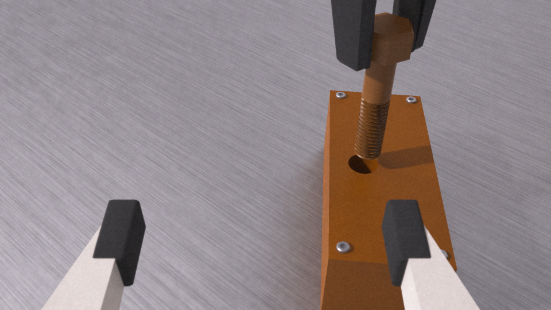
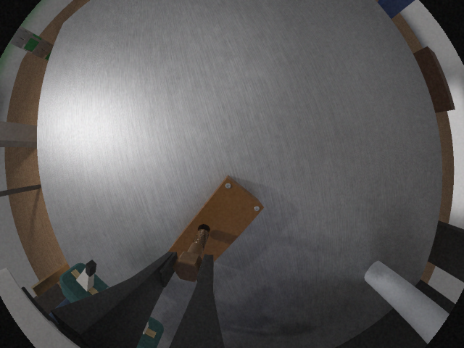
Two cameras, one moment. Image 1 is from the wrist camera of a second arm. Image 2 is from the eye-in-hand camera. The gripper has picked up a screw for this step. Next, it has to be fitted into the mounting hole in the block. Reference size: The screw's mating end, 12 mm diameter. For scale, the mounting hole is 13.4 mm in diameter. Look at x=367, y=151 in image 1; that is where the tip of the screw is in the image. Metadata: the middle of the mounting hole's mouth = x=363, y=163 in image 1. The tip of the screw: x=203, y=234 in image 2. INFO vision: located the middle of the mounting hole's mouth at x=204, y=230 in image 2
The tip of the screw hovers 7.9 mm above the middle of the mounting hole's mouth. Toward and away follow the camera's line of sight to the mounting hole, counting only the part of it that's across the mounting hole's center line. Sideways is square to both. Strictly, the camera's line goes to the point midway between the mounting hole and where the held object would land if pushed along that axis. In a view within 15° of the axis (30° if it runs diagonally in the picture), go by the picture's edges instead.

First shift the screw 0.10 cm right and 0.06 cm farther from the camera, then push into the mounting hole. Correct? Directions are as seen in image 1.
Not yet. That move goes the wrong way. Move the screw 0.10 cm left and 0.06 cm farther from the camera. Then slide it straight in.
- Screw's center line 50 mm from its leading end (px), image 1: x=383, y=52
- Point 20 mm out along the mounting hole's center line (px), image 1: x=369, y=128
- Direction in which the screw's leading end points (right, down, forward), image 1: [-0.01, 0.75, 0.66]
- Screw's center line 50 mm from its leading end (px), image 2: x=191, y=262
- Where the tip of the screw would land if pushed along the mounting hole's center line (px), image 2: x=204, y=230
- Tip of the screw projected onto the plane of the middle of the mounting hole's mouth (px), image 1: x=365, y=164
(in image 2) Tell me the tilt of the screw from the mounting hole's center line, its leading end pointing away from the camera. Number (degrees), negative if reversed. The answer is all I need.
-1
